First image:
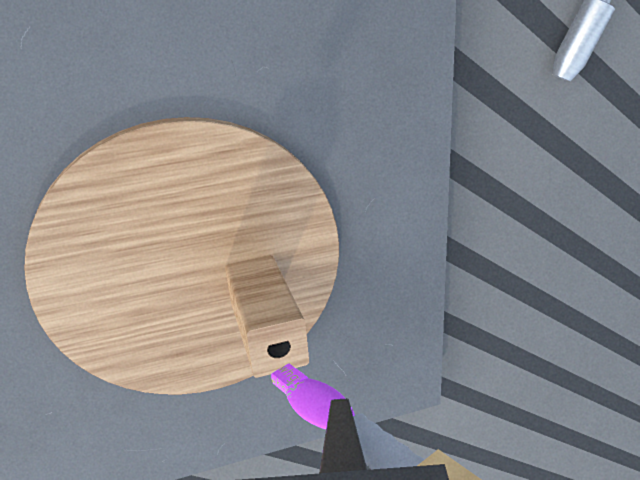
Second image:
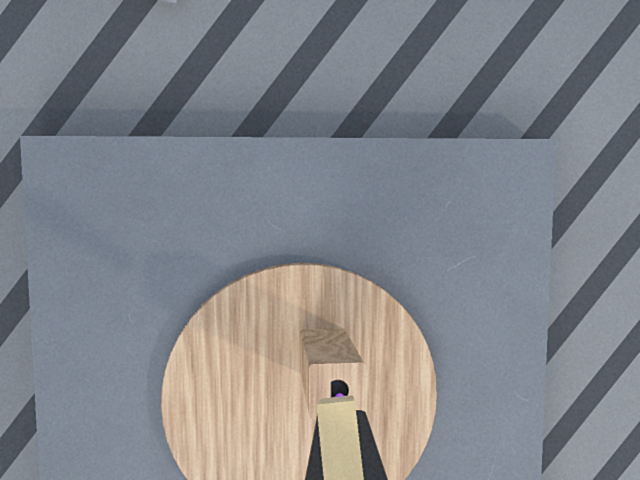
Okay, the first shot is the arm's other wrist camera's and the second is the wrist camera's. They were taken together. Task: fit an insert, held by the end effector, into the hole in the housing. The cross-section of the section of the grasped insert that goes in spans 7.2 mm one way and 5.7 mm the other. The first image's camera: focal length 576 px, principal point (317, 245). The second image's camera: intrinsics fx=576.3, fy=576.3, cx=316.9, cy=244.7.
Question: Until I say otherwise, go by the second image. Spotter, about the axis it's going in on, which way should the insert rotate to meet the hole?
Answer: Clockwise
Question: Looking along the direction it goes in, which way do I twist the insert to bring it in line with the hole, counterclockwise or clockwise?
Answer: Twist it 5° clockwise.
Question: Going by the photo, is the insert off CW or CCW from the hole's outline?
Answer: It's off 5° CCW.
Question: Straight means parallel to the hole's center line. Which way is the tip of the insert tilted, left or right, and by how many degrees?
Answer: Right, 2 degrees
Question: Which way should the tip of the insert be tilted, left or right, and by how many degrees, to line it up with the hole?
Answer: Left, 2 degrees
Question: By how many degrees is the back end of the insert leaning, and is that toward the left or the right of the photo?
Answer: 2°, toward the left.
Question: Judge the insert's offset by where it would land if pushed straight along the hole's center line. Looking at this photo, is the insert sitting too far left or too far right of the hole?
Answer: It's sitting too far left.
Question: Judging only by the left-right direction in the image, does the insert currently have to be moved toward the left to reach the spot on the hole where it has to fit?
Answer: No
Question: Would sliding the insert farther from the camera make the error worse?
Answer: Yes
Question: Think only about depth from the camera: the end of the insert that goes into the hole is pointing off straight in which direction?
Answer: Away from the camera
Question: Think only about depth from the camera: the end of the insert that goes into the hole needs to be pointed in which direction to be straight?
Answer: Toward the camera
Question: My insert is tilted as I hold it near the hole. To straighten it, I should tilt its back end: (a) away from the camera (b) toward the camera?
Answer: a
